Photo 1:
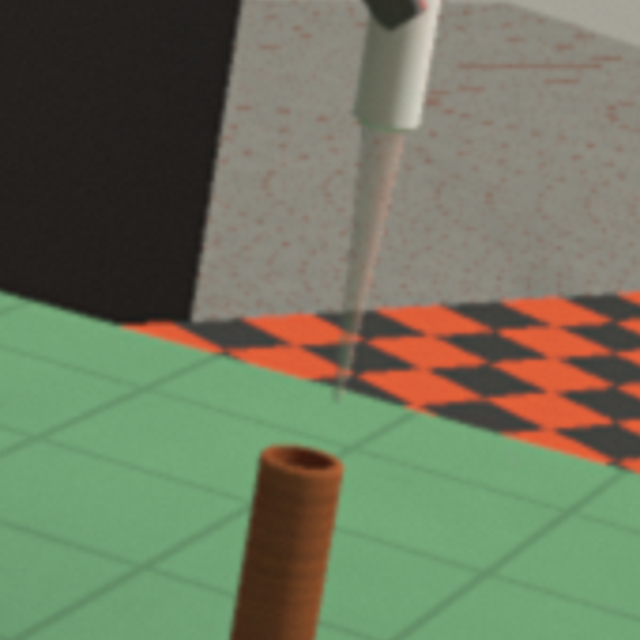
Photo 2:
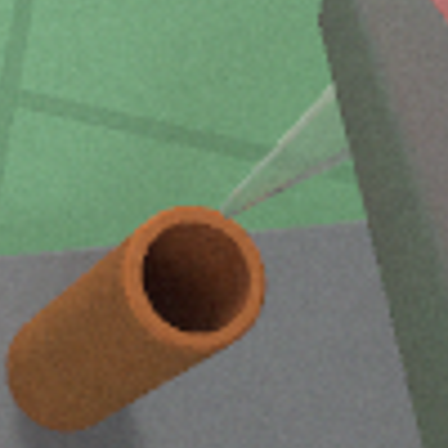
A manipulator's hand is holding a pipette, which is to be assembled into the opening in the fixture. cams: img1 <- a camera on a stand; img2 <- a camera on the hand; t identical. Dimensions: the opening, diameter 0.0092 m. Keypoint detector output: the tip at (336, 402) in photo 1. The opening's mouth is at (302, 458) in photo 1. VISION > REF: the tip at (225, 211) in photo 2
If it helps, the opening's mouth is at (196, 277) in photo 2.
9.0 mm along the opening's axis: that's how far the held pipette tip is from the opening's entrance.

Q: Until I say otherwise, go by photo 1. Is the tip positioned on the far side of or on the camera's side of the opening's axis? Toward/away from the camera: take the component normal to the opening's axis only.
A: camera's side

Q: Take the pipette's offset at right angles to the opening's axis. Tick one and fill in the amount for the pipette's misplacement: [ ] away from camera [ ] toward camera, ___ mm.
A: Toward camera, 0.8 mm
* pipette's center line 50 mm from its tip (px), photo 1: (397, 50)
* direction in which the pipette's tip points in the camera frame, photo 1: [-0.16, 0.97, 0.20]
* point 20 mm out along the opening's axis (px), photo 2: (265, 228)
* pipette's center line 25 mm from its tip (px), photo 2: (325, 136)
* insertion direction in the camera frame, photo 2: [-0.14, 0.36, 0.92]
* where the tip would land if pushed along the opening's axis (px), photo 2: (196, 234)
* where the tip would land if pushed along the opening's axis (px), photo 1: (326, 464)

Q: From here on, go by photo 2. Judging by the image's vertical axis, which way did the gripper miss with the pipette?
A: Up

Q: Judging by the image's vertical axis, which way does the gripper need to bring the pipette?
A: Down
